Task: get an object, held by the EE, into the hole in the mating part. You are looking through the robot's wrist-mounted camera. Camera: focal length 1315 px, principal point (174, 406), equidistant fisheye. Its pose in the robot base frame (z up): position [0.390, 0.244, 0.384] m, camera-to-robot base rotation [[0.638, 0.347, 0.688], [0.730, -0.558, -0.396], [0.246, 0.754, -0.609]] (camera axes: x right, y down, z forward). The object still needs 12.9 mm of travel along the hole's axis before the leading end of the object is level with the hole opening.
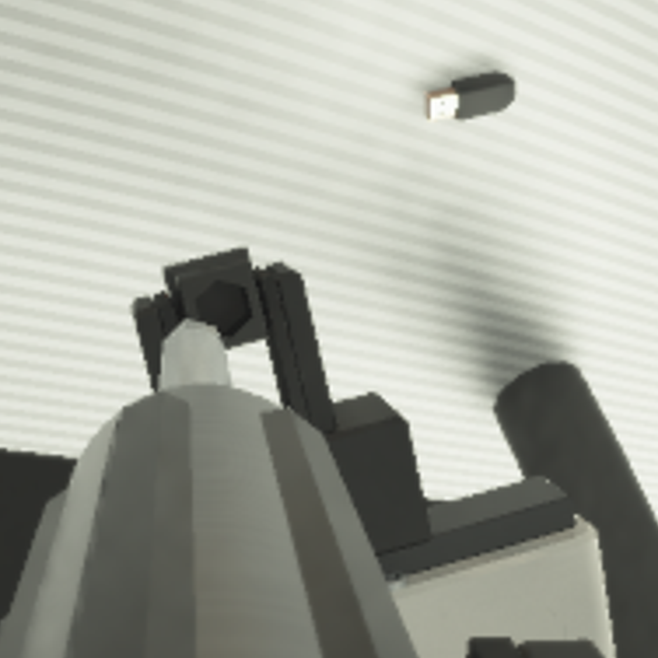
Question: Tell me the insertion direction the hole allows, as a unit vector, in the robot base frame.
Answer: [0.60, -0.35, -0.71]

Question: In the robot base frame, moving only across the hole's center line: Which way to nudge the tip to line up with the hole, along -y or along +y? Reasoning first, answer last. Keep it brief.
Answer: Move right ≈ 5.4 mm, along [0.67, 0.71, 0.21]
Move toward the bottom of the picture ≈ -5.0 mm, along [0.43, -0.60, 0.67]
y: 5.4 × 0.71 + -5.0 × -0.6 = 6.8 mm
Final answer: +y

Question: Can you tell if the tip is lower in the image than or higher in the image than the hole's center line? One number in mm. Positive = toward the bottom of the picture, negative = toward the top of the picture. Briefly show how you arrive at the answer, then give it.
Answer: Tip at (193, 348), hole at (223, 308)
Gap along the axis ≈ 12.9 mm
Pushed straight in, it lands at (188, 340)
Its miss has a component of 32.3 px toward the bottom of the picture
Scale that way ≈ 6.5 px/mm
Offset = 32.3 / 6.5 = 5.0 mm
Final answer: 5.0

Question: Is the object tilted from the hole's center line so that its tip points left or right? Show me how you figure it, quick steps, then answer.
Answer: Tip at (193, 348)
50 mm back along its center line: (198, 429)
If it were straight, that would be at (223, 389)
The difference has a component of 24.8 px left
At about 9.39 px/mm, that's 24.8 / 9.39 = 2.6 mm
Its tail end leans asin(2.6 / 50) = 3° that way, so its tip points right
Final answer: Right

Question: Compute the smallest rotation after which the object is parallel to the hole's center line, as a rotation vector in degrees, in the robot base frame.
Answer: [-5, -2, -3]

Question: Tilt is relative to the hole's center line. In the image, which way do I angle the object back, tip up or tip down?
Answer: Tip down

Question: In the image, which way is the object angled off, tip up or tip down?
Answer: Tip up
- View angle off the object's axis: 10 deg
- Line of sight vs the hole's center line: 6 deg
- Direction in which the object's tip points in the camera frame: [0.00, -0.22, 0.98]
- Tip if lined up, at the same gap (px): (231, 313)
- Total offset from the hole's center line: 7.4 mm
